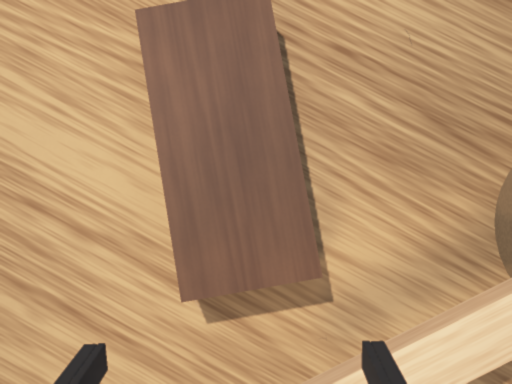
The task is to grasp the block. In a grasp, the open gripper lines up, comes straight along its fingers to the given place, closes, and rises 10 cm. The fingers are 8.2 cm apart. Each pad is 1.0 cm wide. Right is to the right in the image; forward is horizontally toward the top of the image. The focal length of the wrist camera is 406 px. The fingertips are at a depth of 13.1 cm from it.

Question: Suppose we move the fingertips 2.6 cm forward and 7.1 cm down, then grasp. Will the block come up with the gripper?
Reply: Yes.

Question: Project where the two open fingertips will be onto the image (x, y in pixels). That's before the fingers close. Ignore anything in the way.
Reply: (162, 256) and (326, 254)

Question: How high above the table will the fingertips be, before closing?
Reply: 0.8 cm
